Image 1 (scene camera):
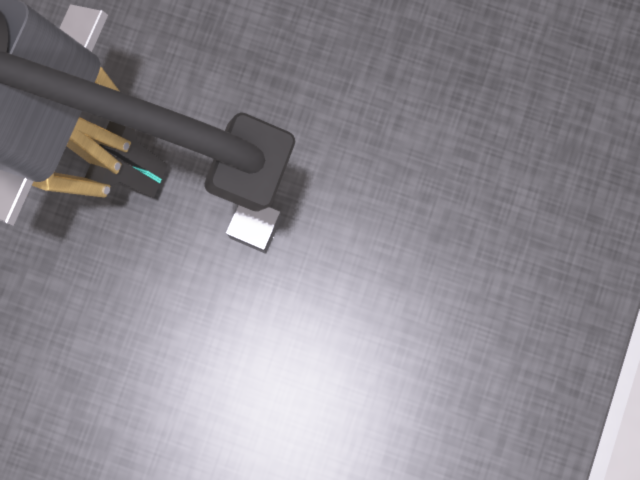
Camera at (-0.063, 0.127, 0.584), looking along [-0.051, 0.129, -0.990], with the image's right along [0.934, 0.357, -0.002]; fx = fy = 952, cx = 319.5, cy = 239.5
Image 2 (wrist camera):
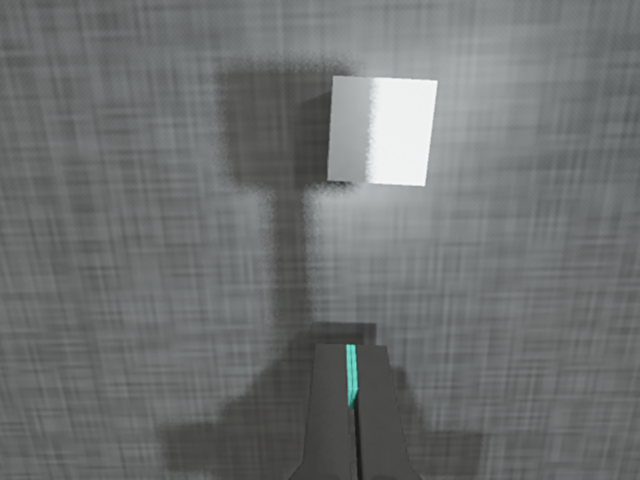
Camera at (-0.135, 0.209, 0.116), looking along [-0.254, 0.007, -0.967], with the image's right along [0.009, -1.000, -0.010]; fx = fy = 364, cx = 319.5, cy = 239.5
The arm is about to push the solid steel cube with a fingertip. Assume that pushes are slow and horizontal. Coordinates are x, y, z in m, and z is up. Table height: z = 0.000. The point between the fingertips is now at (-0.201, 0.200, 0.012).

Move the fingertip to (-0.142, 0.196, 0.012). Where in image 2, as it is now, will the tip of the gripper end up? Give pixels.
(369, 167)

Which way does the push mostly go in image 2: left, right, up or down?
up

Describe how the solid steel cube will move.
It slides along with almost no turn.
